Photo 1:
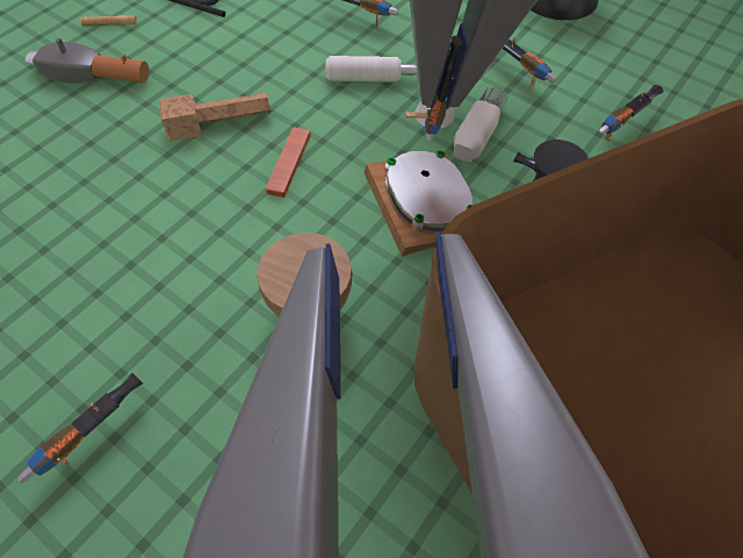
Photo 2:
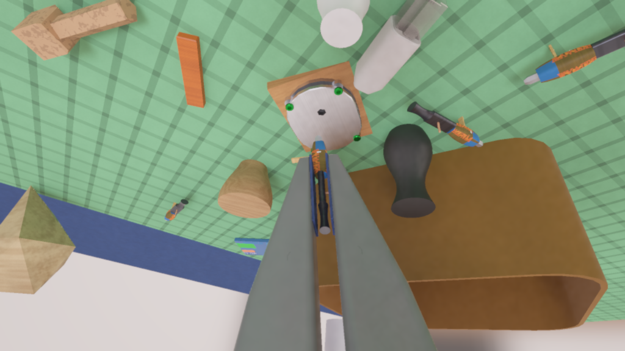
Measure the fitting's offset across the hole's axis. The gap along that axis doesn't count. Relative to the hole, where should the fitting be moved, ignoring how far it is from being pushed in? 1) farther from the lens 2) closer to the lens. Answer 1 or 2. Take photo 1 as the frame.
2
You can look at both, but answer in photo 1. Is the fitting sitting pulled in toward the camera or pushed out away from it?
Pushed out away from the camera, 1 mm.
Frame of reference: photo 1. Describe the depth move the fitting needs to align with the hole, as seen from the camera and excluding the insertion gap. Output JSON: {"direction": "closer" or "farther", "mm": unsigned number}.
{"direction": "closer", "mm": 1}
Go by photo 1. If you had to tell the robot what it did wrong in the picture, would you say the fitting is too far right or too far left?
I'd say it's too far left.
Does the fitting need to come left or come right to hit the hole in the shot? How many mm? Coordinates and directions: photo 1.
Right, 3 mm
